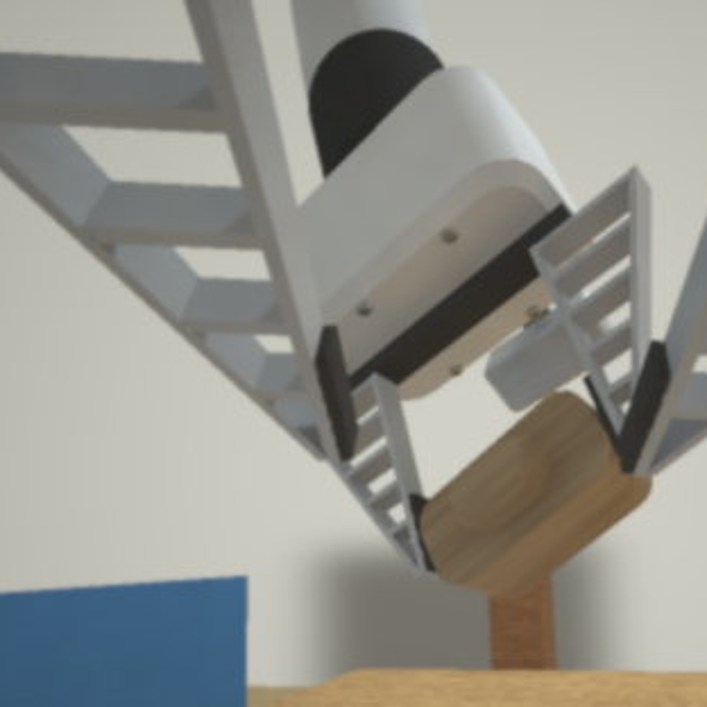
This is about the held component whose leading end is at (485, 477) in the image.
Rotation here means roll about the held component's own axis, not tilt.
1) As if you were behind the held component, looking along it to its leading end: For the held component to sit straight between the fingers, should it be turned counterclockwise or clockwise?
Counterclockwise
